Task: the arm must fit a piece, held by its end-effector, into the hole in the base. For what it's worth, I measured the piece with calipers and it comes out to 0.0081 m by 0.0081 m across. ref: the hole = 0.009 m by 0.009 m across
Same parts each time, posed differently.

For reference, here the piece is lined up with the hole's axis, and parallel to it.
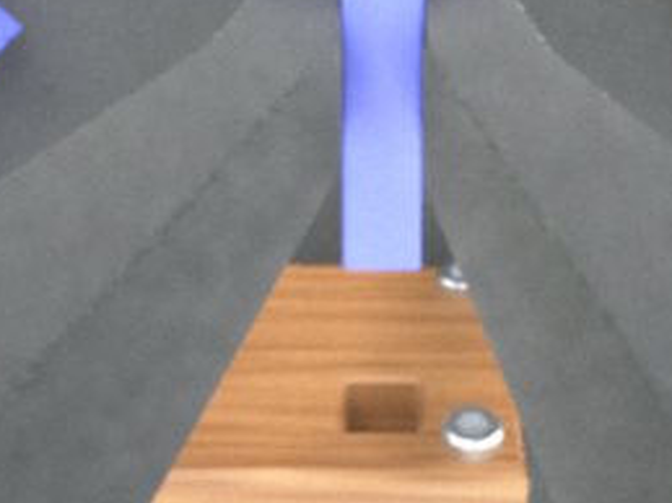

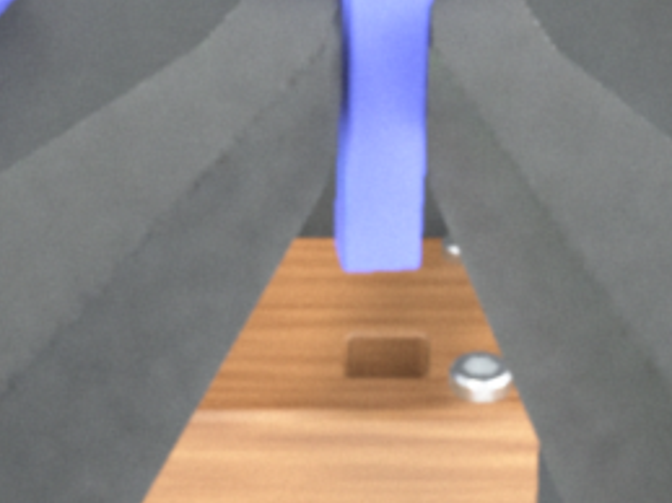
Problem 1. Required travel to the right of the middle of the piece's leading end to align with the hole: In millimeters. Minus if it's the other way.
+1
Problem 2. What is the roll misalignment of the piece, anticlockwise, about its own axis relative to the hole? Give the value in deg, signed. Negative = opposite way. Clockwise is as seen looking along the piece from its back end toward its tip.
+11
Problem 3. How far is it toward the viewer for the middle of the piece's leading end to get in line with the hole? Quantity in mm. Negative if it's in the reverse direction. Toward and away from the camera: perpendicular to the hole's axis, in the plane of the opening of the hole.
-1
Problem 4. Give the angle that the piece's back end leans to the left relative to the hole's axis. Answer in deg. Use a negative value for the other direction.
-2

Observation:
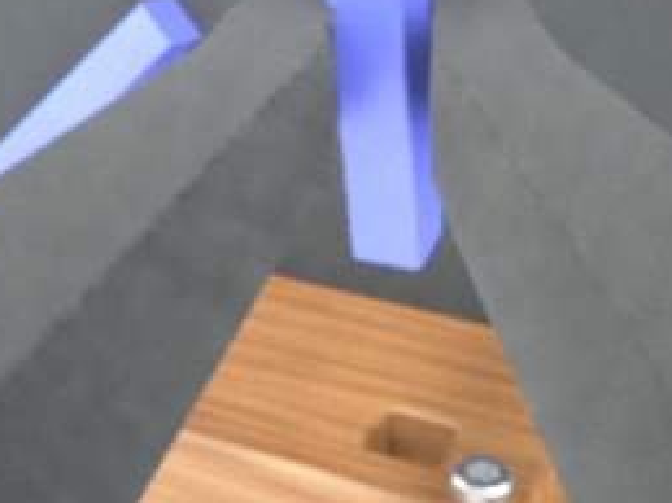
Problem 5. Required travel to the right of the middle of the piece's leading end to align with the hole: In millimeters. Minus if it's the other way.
+3
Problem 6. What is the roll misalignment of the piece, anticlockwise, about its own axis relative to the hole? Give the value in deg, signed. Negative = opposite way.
+1
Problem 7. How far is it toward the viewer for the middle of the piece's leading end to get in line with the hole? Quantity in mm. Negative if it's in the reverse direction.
+3
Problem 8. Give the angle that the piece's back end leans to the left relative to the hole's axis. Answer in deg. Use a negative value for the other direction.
+7

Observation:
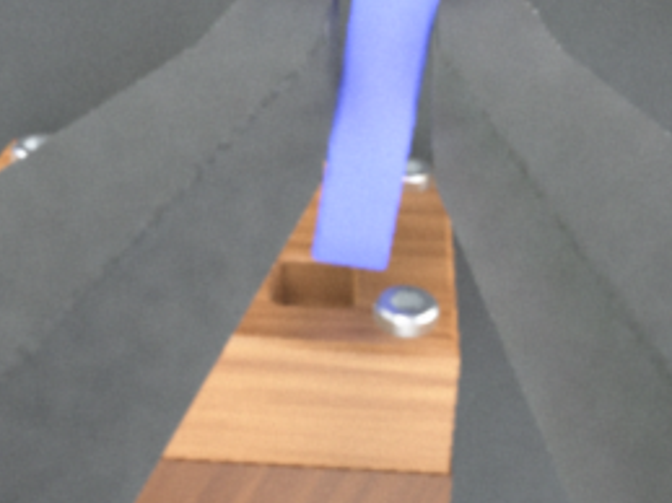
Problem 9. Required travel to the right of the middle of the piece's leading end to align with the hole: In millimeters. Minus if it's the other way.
-4
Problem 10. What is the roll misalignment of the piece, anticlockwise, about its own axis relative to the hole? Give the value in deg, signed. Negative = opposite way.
0
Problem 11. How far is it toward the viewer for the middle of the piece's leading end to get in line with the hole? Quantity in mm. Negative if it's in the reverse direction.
+1
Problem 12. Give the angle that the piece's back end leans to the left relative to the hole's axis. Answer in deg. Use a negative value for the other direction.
-6

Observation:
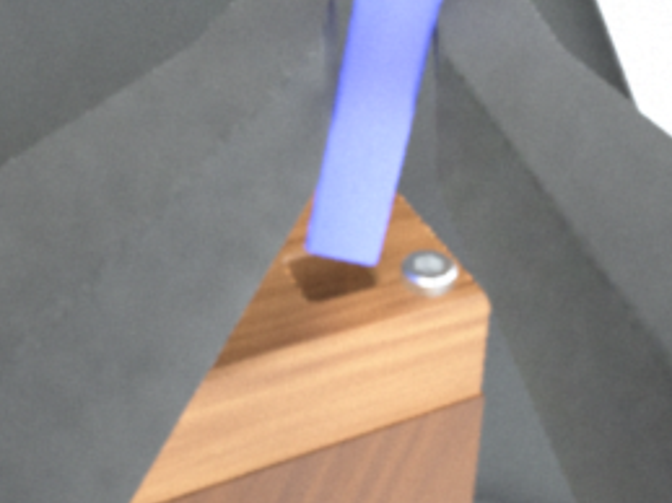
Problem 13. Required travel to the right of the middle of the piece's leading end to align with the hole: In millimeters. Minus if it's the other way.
-1
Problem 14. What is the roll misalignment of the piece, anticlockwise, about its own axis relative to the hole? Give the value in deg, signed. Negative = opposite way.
-30
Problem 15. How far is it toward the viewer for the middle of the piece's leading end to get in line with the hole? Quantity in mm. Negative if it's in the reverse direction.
-4
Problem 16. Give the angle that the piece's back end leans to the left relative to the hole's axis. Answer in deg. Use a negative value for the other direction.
-8

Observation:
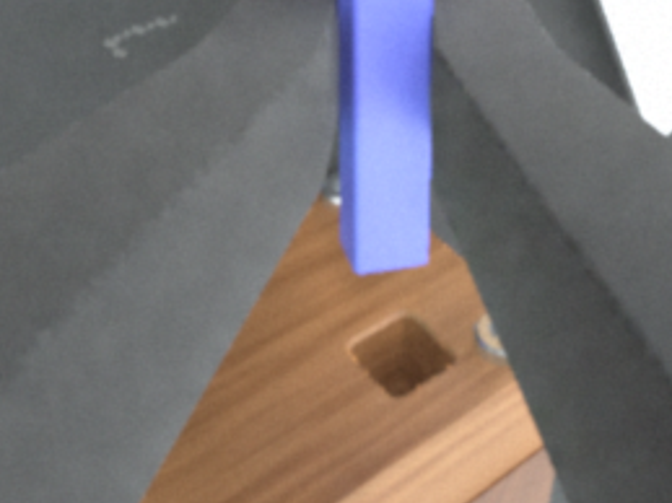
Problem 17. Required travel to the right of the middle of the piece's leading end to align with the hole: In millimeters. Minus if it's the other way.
+3
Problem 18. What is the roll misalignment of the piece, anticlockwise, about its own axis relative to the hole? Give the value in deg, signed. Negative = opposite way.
-23
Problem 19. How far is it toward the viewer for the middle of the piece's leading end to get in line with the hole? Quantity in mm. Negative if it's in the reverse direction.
+3
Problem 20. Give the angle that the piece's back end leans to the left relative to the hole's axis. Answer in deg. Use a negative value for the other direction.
+2

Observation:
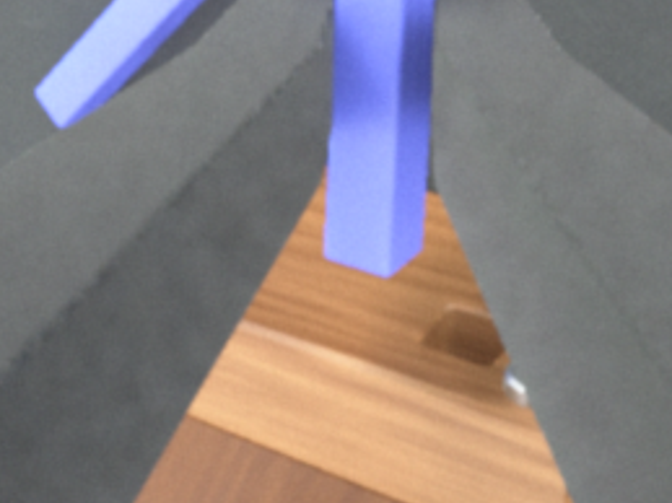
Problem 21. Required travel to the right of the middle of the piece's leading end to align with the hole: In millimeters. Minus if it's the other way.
+11
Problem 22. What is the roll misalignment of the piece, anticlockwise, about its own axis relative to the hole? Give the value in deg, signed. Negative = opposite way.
-1
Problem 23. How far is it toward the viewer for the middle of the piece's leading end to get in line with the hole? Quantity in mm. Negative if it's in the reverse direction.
-2
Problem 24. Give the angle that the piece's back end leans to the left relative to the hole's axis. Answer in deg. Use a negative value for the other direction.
-1

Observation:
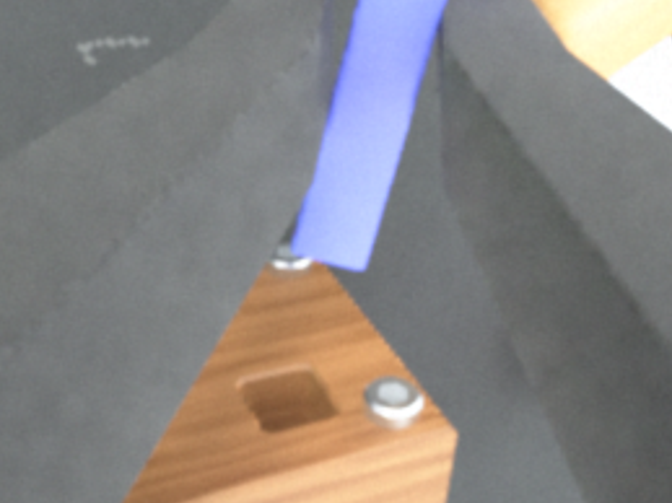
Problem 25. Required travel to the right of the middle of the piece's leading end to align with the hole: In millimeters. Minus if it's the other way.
-3
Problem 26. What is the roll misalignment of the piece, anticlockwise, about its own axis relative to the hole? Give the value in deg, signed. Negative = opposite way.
-29
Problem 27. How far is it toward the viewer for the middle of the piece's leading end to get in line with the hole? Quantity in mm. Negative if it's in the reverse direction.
+2
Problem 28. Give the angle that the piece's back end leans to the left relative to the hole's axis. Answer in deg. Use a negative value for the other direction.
-8
